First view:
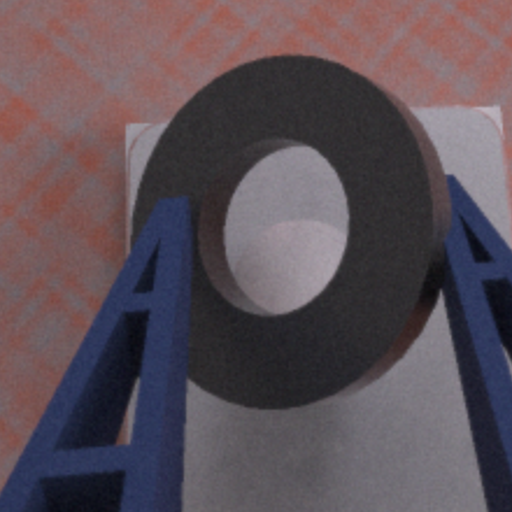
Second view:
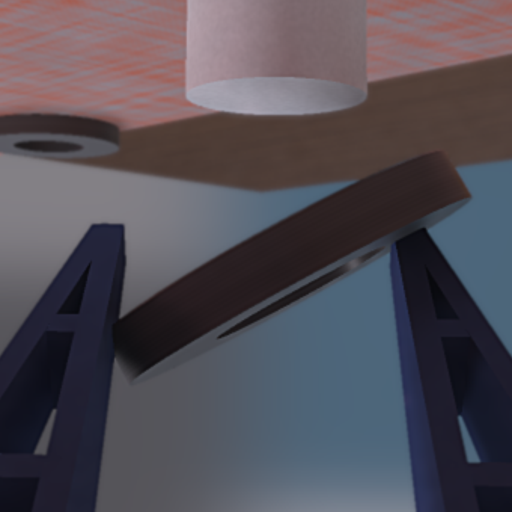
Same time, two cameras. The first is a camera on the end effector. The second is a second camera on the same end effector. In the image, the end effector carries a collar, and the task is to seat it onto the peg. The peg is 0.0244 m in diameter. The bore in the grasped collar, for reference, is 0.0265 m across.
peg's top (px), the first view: [301, 290]
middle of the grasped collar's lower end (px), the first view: [295, 229]
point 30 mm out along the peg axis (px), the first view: [298, 268]
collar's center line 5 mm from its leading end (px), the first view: [278, 226]
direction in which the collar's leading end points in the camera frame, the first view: [0.46, 0.22, 0.86]
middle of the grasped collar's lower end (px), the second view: [275, 245]
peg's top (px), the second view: [276, 97]
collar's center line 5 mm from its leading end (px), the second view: [292, 277]
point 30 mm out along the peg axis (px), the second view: [274, 322]
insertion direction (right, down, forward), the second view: [0.02, -0.98, 0.18]
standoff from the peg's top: 19.2 mm
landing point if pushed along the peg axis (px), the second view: [276, 108]
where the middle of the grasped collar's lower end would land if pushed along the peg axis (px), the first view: [297, 247]
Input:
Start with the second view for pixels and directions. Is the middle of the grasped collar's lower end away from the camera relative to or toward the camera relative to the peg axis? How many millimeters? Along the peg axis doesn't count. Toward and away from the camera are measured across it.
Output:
away, 7.4 mm
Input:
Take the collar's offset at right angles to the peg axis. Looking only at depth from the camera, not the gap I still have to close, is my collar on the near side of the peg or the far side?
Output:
It's on the far side.
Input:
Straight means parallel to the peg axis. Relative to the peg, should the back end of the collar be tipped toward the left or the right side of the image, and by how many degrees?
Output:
Toward the left side, 29 degrees
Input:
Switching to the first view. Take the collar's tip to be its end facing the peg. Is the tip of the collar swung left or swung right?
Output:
It's swung right.
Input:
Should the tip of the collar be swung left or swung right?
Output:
It should be swung left.
